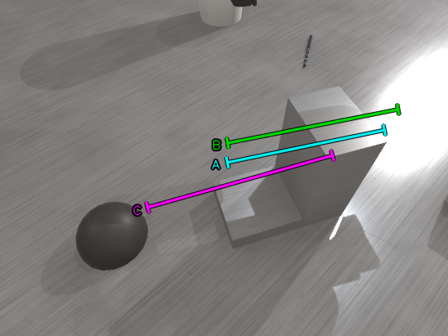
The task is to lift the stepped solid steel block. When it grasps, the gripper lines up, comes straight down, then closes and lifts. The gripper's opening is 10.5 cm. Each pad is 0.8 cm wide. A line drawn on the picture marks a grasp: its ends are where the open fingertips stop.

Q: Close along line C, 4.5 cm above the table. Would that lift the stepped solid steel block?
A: No.
